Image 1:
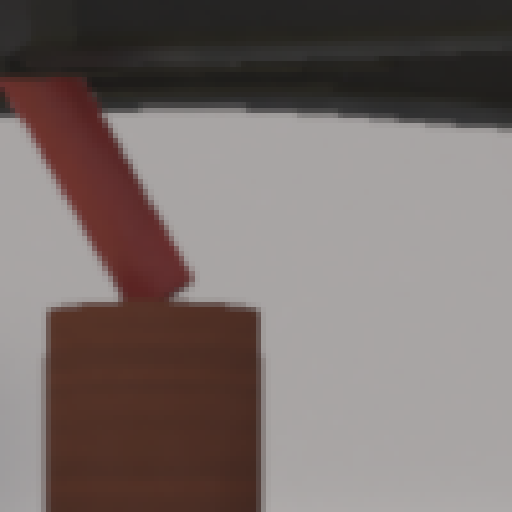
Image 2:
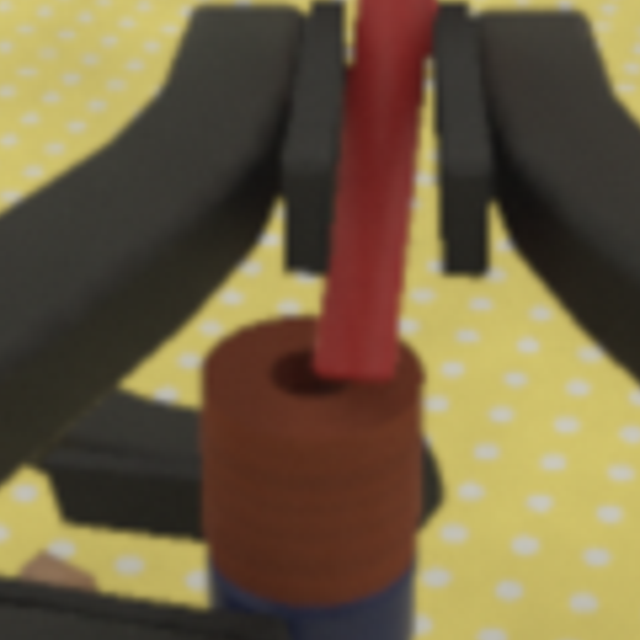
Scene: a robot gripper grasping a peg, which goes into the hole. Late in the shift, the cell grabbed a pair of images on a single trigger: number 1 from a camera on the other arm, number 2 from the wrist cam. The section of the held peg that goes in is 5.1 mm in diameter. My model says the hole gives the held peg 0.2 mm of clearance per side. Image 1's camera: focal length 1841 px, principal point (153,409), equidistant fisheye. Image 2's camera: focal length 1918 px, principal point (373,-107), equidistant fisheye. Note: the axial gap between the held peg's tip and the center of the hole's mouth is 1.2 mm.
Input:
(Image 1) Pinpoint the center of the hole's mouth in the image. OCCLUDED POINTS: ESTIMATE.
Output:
(153,312)

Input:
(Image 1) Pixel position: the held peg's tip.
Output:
(164,300)

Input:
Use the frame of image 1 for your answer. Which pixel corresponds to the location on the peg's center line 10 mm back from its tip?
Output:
(92,170)

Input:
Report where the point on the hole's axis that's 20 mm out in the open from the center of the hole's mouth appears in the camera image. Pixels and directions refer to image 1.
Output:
(153,17)

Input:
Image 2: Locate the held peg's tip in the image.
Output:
(352,377)

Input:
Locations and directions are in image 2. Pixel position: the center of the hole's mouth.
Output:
(312,373)

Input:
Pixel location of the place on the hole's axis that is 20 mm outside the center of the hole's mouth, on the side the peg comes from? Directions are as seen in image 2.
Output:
(314,88)

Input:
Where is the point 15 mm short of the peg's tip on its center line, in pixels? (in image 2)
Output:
(380,137)

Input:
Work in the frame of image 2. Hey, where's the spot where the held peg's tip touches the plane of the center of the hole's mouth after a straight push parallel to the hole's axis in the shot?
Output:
(352,392)

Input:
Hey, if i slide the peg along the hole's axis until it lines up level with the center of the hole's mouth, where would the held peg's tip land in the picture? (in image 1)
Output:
(164,318)

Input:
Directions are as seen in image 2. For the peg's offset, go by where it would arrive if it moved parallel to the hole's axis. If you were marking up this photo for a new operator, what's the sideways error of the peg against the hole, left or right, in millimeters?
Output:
Right, 3 mm

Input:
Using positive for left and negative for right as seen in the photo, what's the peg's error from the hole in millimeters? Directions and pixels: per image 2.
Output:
-3 mm

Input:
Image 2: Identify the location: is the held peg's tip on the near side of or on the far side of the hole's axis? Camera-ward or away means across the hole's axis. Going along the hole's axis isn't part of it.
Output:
Near side

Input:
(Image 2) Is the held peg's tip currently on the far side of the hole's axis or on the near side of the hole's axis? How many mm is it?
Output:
2 mm to the near side

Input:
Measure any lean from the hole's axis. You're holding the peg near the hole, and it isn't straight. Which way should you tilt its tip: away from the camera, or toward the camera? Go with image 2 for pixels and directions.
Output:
away

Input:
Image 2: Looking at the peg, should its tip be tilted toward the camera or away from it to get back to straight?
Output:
away

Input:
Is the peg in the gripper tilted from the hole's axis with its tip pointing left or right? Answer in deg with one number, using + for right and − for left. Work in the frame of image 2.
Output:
-6
